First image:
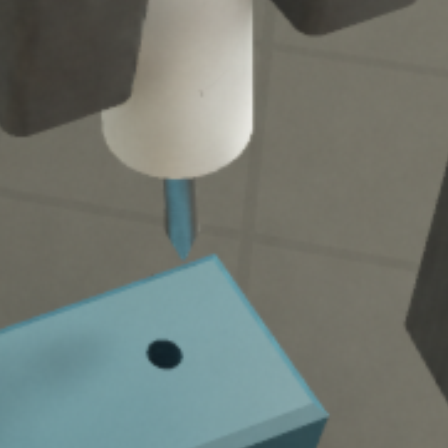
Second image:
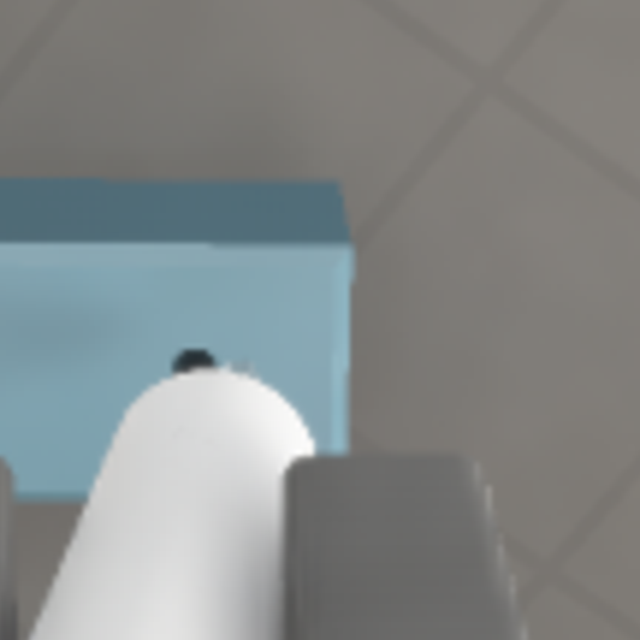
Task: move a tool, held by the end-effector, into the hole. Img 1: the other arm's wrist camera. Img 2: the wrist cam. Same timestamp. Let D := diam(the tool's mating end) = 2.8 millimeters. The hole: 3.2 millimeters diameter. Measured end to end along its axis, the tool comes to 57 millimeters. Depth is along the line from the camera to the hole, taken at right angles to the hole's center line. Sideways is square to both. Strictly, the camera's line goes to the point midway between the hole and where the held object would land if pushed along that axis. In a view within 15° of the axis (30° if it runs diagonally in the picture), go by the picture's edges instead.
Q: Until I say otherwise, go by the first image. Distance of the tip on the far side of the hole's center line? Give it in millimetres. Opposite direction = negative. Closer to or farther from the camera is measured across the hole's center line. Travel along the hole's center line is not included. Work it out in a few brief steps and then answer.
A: The first image: tip at (183, 258), hole at (164, 354)
The second image: tip at (246, 360), hole at (194, 369)
Let g be the gap along the axis, d the offset away from the first image's camera, and s the offset to the right in the first image
s ≈ -0.4 mm
In the first image it looks 8.5 mm out along the axis: 0.56 g + 0.83 d = 8.5
In the second image it looks -0.5 mm out along the axis: 0.42 g - 0.65 d + 0.63 s = -0.5
Solving: g = 7.5 mm, d = 5.2 mm
Answer: +5.2
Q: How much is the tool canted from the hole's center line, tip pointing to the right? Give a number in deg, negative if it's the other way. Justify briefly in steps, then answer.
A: Tip at (183, 258)
30 mm back along its center line: (171, 20)
If it were straight, that would be at (240, 23)
The difference has a component of 67.8 px to the left
At about 13.7 px/mm, that's 67.8 / 13.7 = 4.9 mm
Its back end leans asin(4.9 / 30) = 9° that way, so its tip points to the right
Answer: +9
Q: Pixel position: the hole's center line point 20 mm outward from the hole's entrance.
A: (197, 218)
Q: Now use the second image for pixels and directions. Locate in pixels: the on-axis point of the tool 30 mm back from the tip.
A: (187, 555)
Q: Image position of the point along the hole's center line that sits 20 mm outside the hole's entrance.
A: (200, 514)
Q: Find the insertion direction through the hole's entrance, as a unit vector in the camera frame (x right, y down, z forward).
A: [0.00, -0.25, 0.97]
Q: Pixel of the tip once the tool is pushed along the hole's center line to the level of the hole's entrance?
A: (242, 312)
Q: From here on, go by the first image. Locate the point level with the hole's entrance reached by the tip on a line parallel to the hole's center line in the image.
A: (171, 307)
